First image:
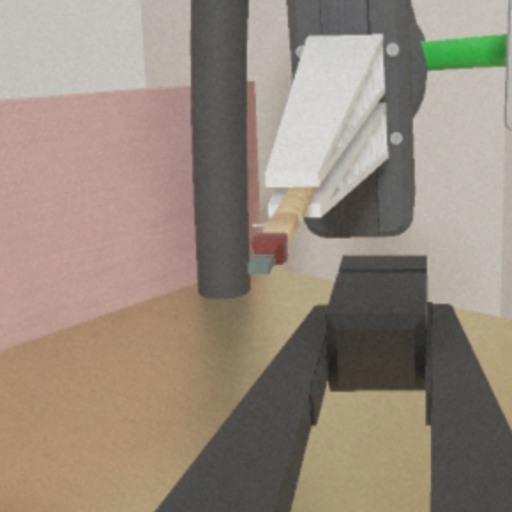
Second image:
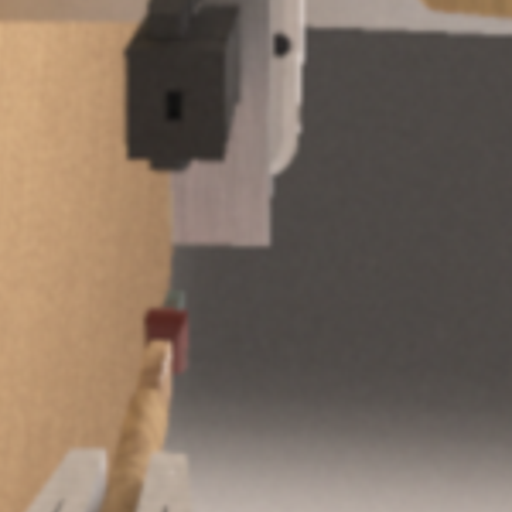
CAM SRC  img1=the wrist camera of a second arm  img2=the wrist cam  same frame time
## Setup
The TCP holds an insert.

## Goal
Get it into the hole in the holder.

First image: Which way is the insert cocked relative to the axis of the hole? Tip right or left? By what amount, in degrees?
0°
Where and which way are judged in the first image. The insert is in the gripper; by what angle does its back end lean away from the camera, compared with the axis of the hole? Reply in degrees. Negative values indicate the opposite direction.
0
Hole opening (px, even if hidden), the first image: x=385, y=289
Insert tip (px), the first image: x=258, y=270
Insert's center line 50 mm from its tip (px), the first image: x=303, y=188
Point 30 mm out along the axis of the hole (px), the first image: x=394, y=229
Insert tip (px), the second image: x=174, y=303
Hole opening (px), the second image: x=174, y=105
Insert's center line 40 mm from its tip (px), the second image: x=134, y=471
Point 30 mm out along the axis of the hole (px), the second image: x=143, y=185
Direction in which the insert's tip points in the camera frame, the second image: [0.03, -0.41, 0.91]
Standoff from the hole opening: 7 mm
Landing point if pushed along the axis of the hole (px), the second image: x=180, y=279
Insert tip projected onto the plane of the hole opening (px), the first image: x=249, y=286
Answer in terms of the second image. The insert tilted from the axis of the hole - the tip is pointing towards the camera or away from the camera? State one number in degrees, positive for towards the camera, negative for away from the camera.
0
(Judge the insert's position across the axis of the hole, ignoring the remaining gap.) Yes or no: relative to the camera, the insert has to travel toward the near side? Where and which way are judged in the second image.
Yes
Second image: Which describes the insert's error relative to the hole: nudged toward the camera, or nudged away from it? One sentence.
It's nudged away from the camera.
